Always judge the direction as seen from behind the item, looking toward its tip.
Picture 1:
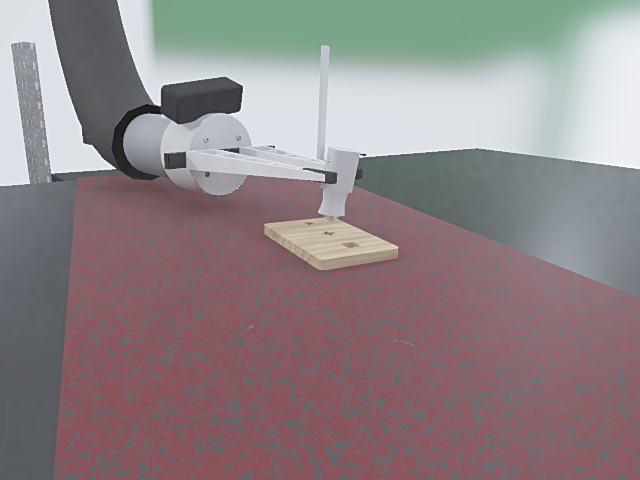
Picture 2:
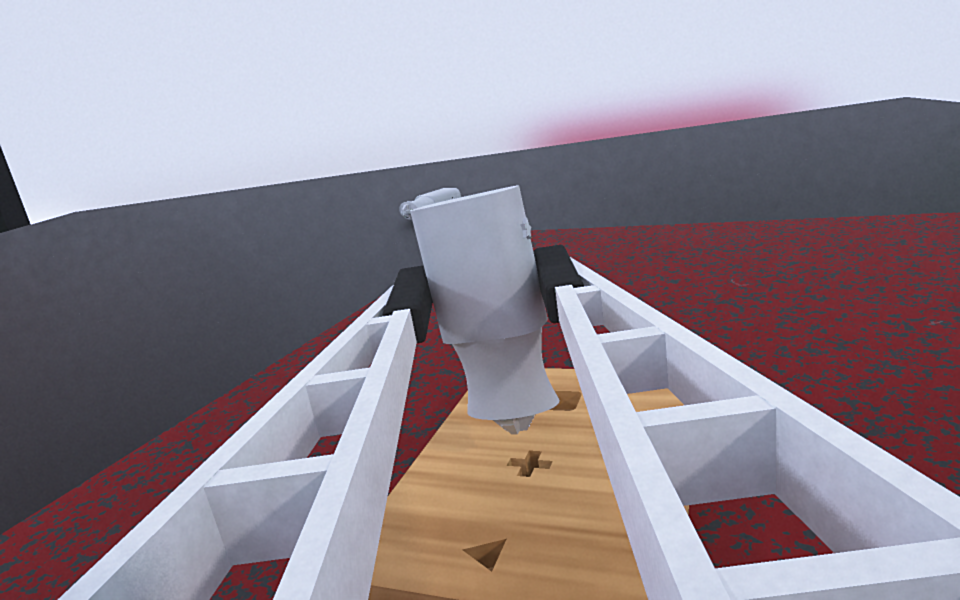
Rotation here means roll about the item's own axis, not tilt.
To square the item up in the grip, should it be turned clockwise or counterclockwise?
Counterclockwise

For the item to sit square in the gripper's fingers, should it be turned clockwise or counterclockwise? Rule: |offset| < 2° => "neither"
Counterclockwise
